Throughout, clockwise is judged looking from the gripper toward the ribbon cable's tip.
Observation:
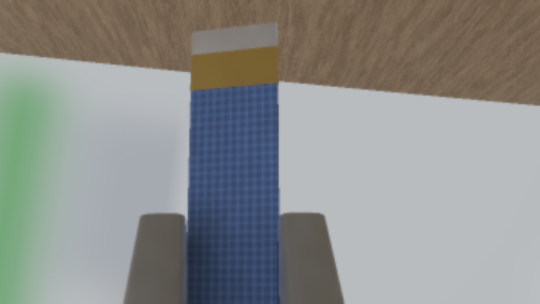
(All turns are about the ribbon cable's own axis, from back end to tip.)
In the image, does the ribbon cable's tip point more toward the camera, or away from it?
away
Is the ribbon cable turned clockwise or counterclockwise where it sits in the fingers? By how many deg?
counterclockwise, 20°
